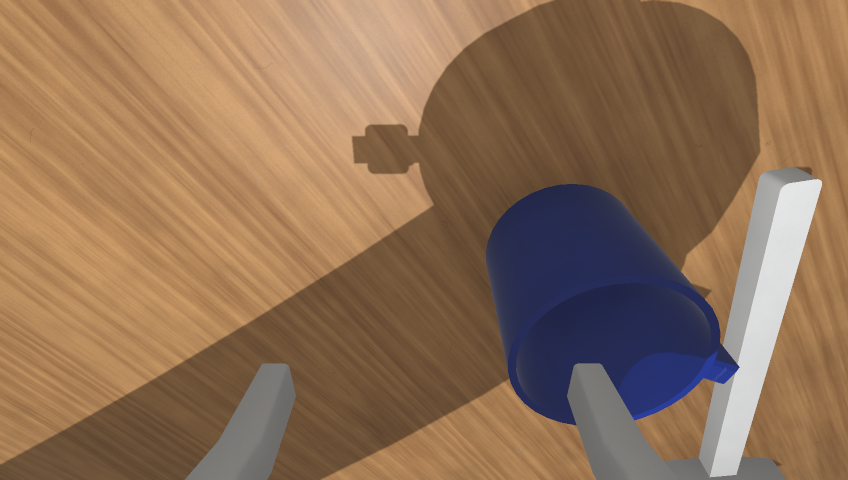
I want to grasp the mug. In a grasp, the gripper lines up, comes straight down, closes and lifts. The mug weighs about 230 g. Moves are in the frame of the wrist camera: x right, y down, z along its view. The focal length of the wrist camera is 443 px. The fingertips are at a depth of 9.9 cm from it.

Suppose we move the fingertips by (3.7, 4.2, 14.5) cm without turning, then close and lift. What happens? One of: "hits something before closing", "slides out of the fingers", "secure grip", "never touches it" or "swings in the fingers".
never touches it
